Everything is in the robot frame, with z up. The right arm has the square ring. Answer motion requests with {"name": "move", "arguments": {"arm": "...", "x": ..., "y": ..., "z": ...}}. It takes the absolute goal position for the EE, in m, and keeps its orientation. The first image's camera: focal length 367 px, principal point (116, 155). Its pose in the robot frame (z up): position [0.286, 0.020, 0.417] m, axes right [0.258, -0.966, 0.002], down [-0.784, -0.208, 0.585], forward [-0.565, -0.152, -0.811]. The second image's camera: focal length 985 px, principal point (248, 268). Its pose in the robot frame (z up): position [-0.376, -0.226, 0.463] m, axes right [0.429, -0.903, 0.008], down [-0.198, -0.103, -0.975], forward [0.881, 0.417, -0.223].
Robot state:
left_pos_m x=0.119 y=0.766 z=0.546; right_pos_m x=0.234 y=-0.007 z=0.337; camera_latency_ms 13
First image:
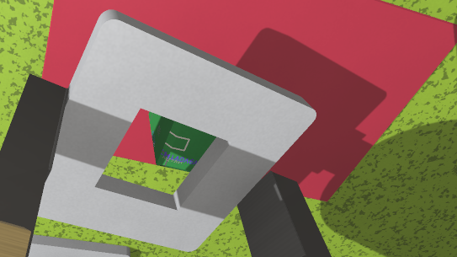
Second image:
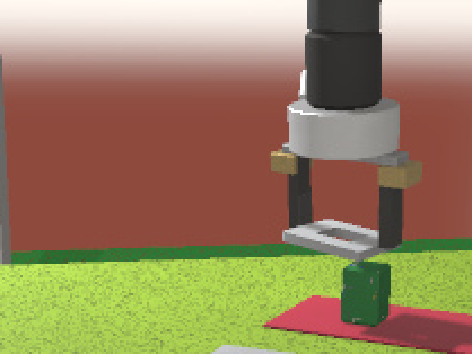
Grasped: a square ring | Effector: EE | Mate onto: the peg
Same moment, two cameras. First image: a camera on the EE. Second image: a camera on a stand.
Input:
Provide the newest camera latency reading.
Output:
13 ms

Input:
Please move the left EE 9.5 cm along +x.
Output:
{"name": "move", "arguments": {"arm": "left", "x": 0.214, "y": 0.766, "z": 0.546}}

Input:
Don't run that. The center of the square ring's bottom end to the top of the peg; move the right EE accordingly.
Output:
{"name": "move", "arguments": {"arm": "right", "x": 0.232, "y": -0.026, "z": 0.325}}
